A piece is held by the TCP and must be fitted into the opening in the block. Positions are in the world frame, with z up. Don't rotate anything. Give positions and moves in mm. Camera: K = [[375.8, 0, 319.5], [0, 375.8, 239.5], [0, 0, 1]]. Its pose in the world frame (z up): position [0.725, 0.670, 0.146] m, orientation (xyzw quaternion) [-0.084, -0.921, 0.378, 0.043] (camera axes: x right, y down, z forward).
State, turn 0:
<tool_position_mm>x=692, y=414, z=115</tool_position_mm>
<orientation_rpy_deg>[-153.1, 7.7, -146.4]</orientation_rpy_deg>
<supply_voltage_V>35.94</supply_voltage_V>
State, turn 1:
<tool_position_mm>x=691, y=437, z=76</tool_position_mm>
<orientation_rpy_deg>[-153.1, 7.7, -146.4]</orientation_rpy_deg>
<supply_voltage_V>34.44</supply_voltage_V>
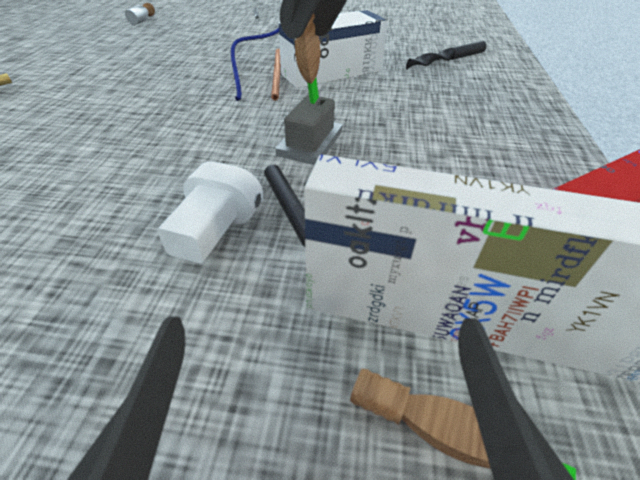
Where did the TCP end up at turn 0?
x=692, y=414, z=115
